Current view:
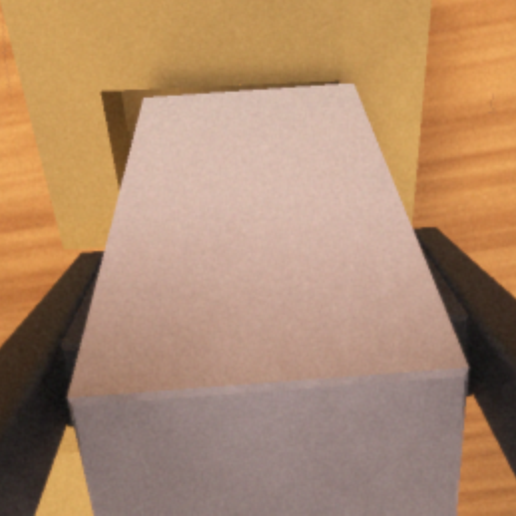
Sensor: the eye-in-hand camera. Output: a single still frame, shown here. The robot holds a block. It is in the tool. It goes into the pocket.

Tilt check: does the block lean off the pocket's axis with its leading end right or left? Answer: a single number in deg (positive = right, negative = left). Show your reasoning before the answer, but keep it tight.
Leading end at (252, 149)
50 mm back along its center line: (266, 353)
If it were straight, that would be at (253, 384)
The difference has a component of 11.7 px right
At about 7.57 px/mm, that's 11.7 / 7.57 = 1.5 mm
Its rear end leans asin(1.5 / 50) = 2° that way, so its leading end points left
=> -2
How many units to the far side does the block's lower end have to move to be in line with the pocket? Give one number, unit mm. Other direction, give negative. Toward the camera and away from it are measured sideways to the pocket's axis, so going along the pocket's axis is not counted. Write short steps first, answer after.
Leading end at (252, 149), pocket at (225, 154)
Gap along the axis ≈ 4.1 mm
Pushed straight in, it lands at (252, 136)
Its miss has a component of 17.8 px to the near side
Scale that way ≈ 3.85 px/mm
Offset = 17.8 / 3.85 = 4.6 mm
=> 4.6
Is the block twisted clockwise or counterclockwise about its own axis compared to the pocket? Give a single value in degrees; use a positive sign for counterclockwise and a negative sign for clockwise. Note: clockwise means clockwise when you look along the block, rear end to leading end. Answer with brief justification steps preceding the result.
Across its leading end, its midline runs from (154, 156) to (350, 142)
Matched to the pocket, that would run from (154, 155) to (350, 143)
So it's rolled about 0°
=> 0
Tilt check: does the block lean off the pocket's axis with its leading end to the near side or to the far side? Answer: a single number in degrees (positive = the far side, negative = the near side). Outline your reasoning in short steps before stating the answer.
Leading end at (252, 149)
50 mm back along its center line: (266, 353)
If it were straight, that would be at (253, 384)
The difference has a component of 29.0 px to the near side
At about 4.84 px/mm, that's 29.0 / 4.84 = 6.0 mm
Its rear end leans asin(6.0 / 50) = 7° that way, so its leading end points to the far side
=> 7
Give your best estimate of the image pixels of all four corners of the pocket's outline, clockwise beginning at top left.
(100, 91), (339, 80), (337, 210), (124, 218)
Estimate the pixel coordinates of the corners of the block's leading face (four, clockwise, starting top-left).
(147, 98), (350, 84), (350, 196), (161, 210)
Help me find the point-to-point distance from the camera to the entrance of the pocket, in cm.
14.1 cm
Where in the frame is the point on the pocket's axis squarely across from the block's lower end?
(224, 166)
